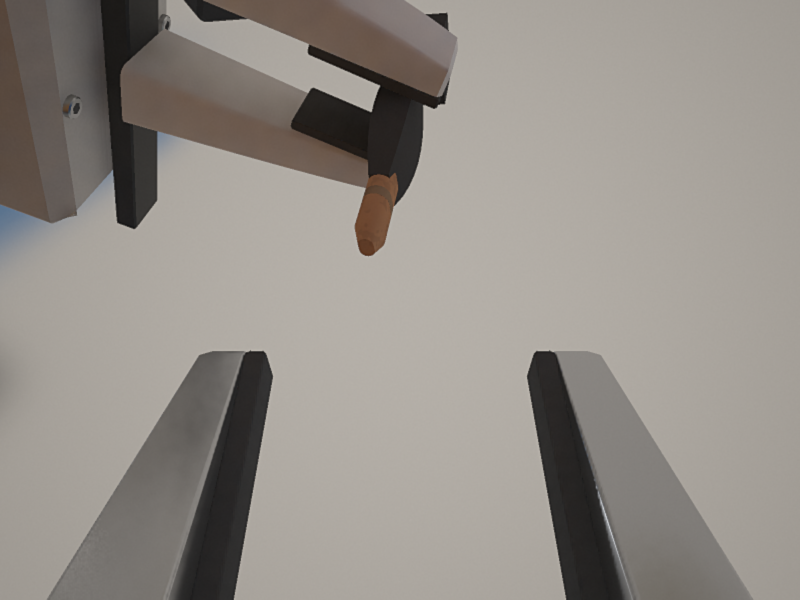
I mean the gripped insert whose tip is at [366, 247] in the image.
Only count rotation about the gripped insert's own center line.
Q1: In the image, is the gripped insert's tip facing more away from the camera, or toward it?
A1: Toward

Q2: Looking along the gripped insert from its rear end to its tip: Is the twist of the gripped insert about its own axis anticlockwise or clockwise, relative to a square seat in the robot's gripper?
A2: Clockwise

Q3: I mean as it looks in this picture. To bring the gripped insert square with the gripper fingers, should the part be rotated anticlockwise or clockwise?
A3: Clockwise

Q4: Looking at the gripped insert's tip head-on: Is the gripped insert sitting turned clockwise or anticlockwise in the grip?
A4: Anticlockwise

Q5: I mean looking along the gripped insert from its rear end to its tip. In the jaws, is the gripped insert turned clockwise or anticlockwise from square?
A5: Clockwise
